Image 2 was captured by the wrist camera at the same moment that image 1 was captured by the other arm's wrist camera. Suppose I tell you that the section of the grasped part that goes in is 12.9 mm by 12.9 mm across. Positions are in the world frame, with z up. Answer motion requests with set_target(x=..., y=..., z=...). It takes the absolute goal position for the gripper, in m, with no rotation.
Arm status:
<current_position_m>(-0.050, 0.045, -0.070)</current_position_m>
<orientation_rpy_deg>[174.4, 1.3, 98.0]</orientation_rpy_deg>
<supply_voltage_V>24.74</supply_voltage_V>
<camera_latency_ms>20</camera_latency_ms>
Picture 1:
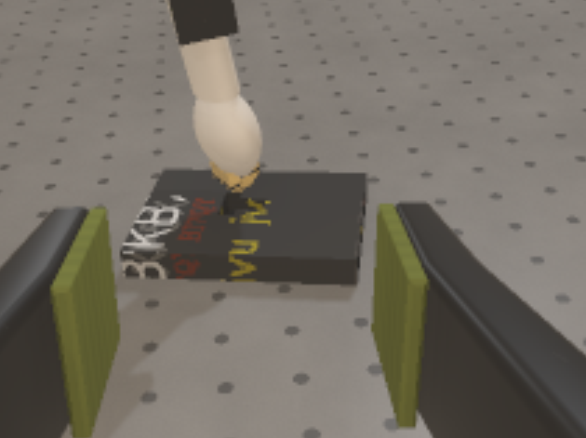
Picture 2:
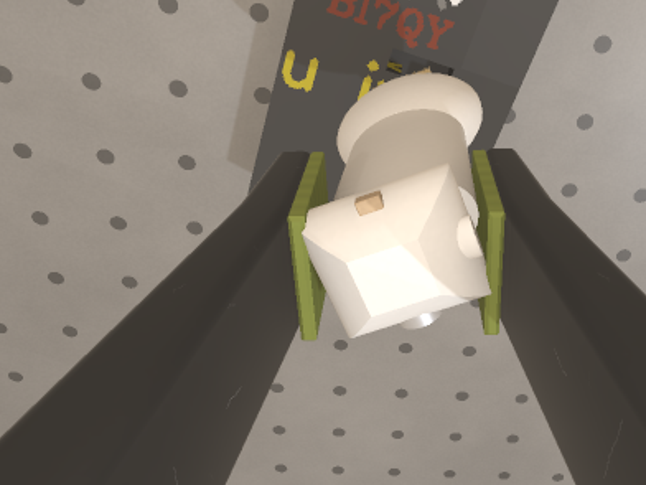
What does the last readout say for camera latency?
20 ms
